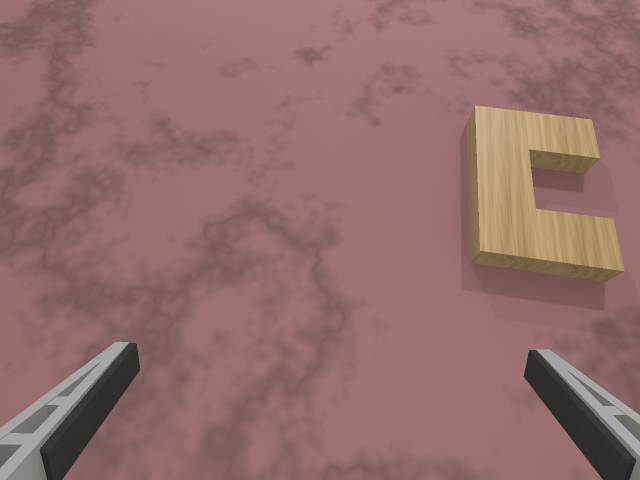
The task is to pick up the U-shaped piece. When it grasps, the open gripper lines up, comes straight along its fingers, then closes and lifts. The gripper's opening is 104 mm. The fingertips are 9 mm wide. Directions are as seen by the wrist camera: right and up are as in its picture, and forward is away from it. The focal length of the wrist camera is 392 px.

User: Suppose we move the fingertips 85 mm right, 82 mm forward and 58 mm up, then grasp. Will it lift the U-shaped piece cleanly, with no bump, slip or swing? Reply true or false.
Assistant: true

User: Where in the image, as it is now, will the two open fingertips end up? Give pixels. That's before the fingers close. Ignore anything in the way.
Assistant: (395, 184) and (612, 188)

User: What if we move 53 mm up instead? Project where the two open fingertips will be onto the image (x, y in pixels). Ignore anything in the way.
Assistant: (139, 159) and (525, 166)
